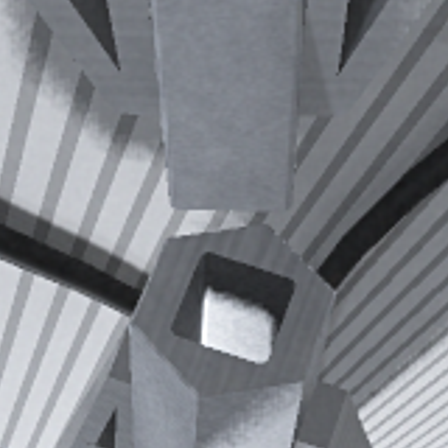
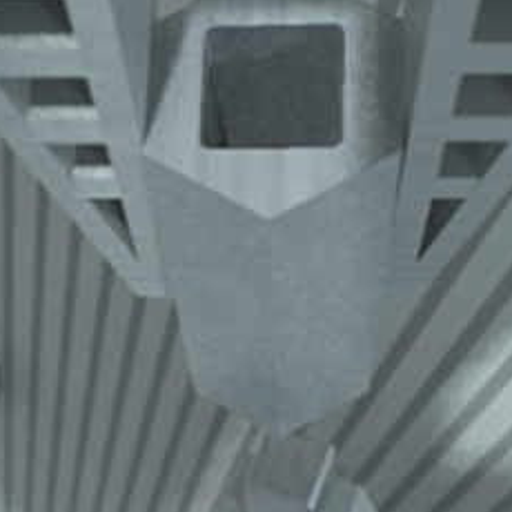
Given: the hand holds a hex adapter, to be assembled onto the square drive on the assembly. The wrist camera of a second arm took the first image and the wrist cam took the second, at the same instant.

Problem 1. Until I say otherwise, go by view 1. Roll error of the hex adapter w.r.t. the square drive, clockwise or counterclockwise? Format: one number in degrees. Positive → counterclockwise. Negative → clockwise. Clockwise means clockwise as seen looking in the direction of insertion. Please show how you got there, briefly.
Across its leading end, its midline runs from (147, 278) to (321, 335)
Matched to the square drive, that would run from (142, 303) to (325, 310)
So it's rolled about 18° counterclockwise
Final answer: 18
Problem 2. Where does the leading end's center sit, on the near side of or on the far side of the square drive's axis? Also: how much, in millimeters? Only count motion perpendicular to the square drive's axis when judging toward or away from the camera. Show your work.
View 1: leading end at (233, 306), square drive at (231, 160)
View 2: leading end at (282, 345), square drive at (289, 464)
Let g be the gap along the axis, d the offset away from view 1's camera, and s the offset to the right in view 1
s ≈ 0.0 mm
In view 1 it looks 14.0 mm out along the axis: 0.48 g - 0.88 d = 14.0
In view 2 it looks 12.4 mm out along the axis: 0.43 g + 0.82 d + 0.37 s = 12.4
Solving: g = 29.0 mm, d = -0.1 mm
Final answer: Near side, 0.1 mm
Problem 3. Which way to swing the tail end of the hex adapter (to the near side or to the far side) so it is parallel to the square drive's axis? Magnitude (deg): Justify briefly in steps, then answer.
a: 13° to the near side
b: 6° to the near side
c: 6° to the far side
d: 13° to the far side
Leading end at (233, 306)
30 mm back along its center line: (221, 431)
If it were straight, that would be at (235, 408)
The difference has a component of 23.7 px to the near side
At about 8.18 px/mm, that's 23.7 / 8.18 = 2.9 mm
Its tail end leans asin(2.9 / 30) = 6° that way, so its leading end points to the far side
Final answer: c
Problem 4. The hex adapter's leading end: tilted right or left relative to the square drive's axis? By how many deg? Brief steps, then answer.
Leading end at (233, 306)
30 mm back along its center line: (221, 431)
If it were straight, that would be at (235, 408)
The difference has a component of 13.7 px left
At about 8.64 px/mm, that's 13.7 / 8.64 = 1.6 mm
Its tail end leans asin(1.6 / 30) = 3° that way, so its leading end points right
Final answer: Right, 3°
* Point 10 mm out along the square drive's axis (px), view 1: (232, 217)
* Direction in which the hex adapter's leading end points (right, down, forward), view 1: [0.02, -0.41, -0.91]
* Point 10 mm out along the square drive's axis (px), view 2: (287, 429)
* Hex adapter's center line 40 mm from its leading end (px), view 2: (273, 108)
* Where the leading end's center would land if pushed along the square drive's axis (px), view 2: (289, 465)
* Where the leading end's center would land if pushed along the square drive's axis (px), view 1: (231, 160)
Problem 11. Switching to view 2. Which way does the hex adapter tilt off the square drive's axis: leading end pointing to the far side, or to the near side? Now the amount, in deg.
Far side, 6°
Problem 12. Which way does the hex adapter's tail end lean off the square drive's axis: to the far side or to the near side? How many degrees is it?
Near side, 6°
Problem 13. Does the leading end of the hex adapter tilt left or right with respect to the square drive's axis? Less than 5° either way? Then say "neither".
neither
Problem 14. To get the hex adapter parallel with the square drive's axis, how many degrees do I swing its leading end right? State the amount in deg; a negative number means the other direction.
0
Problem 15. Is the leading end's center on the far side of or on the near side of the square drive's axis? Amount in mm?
Near side, 0.1 mm
